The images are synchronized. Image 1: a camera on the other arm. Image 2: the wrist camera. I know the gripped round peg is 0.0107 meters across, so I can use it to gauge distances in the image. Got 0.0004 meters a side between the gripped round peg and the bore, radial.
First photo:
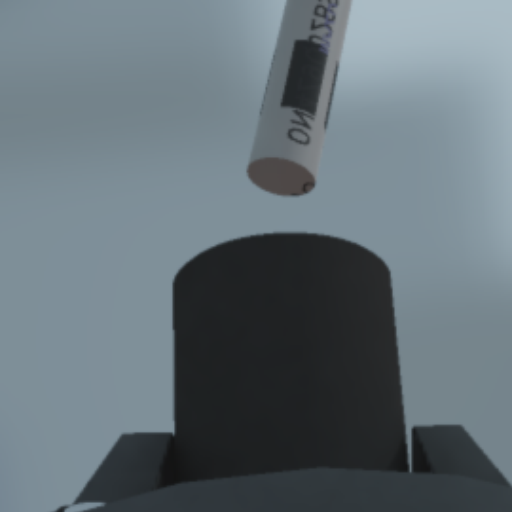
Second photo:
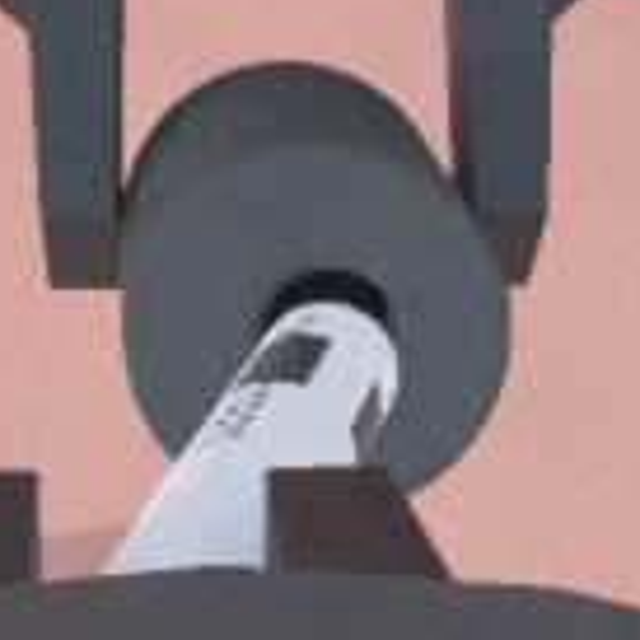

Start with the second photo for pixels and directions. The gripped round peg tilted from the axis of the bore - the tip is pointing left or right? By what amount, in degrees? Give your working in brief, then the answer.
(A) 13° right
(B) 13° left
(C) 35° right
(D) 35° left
Tip at x=327, y=372
30 mm back along its center line: x=257, y=492
If it were straight, that would be at x=363, y=489
The difference has a component of 104.8 px left
At about 15.36 px/mm, that's 104.8 / 15.36 = 6.8 mm
Its tail end leans asin(6.8 / 30) = 13° that way, so its tip points right
Answer: A
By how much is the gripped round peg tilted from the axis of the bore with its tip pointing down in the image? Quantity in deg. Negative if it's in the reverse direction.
0
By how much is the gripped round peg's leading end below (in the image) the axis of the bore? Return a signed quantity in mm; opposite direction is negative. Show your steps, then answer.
Tip at x=327, y=372, bore at x=330, y=338
Gap along the axis ≈ 17.2 mm
Pushed straight in, it lands at x=311, y=318
Its miss has a component of 20.2 px up in the image
Scale that way ≈ 11.83 px/mm
Offset = 20.2 / 11.83 = 1.7 mm
Answer: -1.7
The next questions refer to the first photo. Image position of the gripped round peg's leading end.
x=281, y=177
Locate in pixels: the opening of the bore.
x=276, y=283
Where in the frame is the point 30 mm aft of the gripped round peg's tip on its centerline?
x=314, y=24
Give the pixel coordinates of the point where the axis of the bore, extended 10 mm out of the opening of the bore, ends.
x=273, y=224
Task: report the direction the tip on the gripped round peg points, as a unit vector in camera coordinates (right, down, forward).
[-0.15, 0.90, -0.41]
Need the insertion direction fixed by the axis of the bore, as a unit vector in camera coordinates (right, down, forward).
[0.08, 0.92, -0.39]
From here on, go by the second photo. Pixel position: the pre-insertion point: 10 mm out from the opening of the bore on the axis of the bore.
x=340, y=369
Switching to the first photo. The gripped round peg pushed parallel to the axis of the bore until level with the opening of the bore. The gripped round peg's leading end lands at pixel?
x=286, y=277
